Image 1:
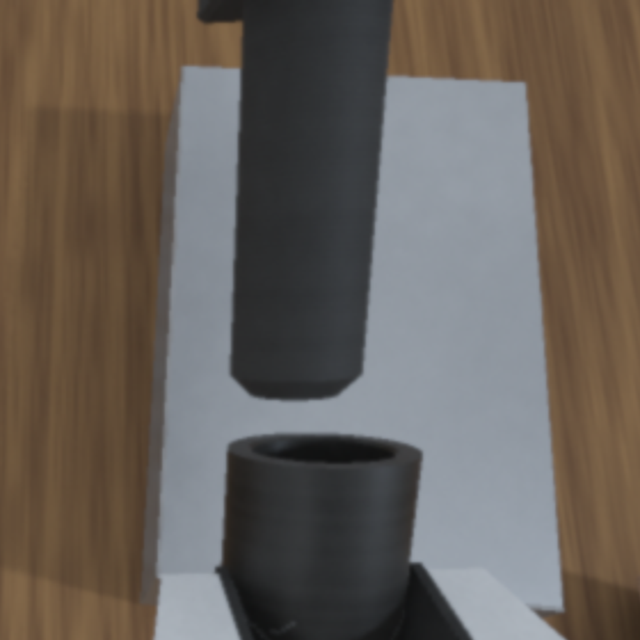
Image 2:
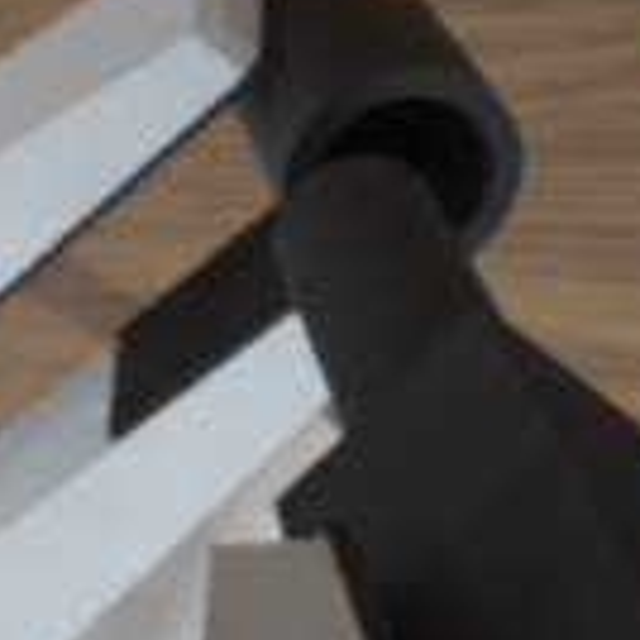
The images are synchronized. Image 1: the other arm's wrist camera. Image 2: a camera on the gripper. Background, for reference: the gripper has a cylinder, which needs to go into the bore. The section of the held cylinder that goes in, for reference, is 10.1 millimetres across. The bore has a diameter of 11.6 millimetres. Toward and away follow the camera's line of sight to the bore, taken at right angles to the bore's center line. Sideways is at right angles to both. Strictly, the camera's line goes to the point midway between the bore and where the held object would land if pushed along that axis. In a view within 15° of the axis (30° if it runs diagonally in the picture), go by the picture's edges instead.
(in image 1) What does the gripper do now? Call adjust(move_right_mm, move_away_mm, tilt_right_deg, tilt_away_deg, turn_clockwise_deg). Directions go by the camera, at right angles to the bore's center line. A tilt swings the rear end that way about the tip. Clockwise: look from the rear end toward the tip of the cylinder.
adjust(2.6, 3.9, 1, 1, 0)
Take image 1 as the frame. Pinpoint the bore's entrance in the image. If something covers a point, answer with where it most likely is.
x=321, y=448
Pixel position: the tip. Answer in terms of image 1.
x=293, y=394
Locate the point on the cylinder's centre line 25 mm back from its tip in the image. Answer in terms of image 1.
x=313, y=45
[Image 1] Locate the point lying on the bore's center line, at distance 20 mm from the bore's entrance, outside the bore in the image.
x=343, y=197
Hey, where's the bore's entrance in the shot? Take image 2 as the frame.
x=402, y=181
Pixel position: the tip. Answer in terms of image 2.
x=349, y=219
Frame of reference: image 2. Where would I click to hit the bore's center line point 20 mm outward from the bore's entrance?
x=494, y=335
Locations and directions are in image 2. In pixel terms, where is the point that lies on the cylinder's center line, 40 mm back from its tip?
x=542, y=619
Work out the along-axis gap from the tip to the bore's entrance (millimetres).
5.1 mm
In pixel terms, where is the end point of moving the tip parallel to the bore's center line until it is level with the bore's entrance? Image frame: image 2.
x=330, y=184
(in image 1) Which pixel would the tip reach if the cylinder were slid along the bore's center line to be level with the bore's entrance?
x=288, y=456
